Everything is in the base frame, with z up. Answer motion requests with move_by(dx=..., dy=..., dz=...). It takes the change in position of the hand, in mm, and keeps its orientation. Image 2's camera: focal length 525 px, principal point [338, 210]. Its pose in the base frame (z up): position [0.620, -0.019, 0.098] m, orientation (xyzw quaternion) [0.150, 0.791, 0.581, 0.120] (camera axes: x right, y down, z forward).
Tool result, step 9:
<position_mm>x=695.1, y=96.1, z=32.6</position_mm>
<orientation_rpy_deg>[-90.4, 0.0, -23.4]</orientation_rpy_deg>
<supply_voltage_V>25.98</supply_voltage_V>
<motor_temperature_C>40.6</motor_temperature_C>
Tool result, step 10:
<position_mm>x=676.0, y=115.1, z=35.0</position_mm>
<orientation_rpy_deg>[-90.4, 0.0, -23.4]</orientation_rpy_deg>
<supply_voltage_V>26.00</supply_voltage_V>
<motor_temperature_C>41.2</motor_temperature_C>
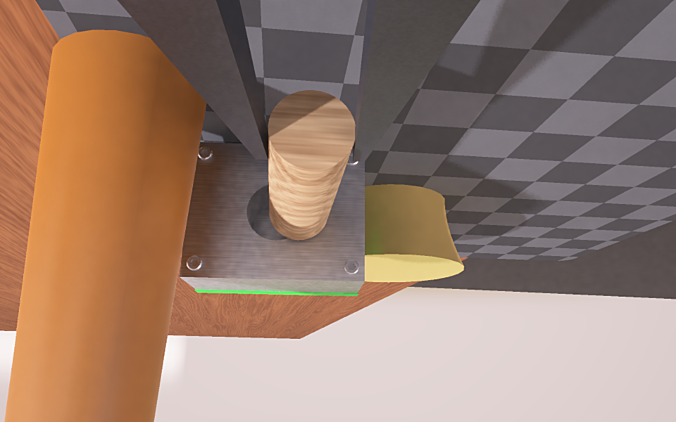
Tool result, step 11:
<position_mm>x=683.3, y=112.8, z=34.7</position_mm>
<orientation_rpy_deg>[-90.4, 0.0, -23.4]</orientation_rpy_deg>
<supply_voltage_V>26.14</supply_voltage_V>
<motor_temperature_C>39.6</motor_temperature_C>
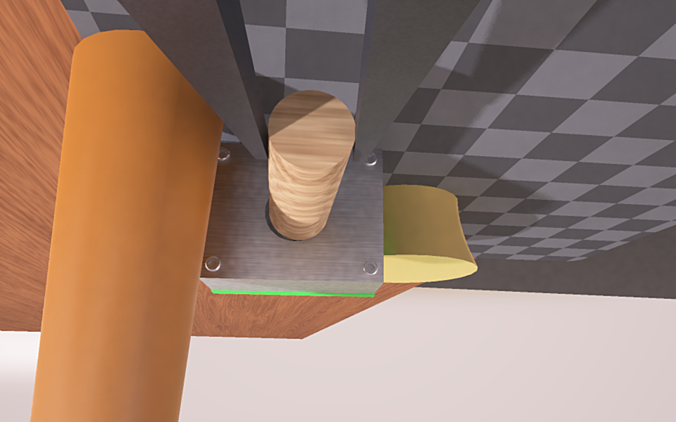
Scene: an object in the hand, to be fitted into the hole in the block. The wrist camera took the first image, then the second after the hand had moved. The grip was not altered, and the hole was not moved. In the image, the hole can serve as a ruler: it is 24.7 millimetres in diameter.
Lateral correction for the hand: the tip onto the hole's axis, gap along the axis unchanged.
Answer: move_by(dx=1.5, dy=-0.7, dz=0.0)
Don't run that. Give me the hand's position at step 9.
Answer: x=695.1, y=96.1, z=32.6
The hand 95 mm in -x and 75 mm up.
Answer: move_by(dx=-95.0, dy=0.0, dz=75.0)
